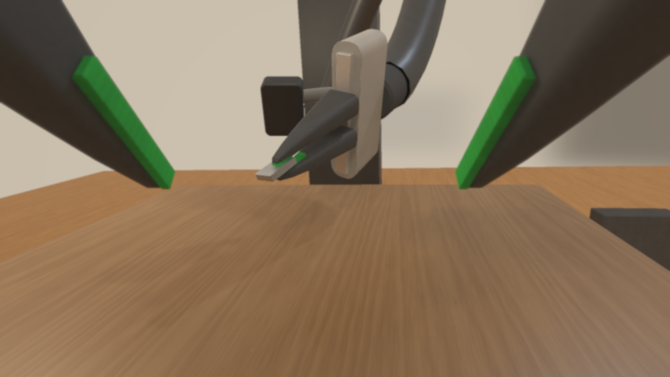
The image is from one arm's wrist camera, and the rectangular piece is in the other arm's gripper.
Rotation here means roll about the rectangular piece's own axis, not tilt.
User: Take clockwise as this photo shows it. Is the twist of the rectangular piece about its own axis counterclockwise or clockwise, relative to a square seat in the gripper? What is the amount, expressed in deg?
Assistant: Counterclockwise, 13.4 deg
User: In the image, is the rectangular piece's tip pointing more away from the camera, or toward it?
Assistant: Toward
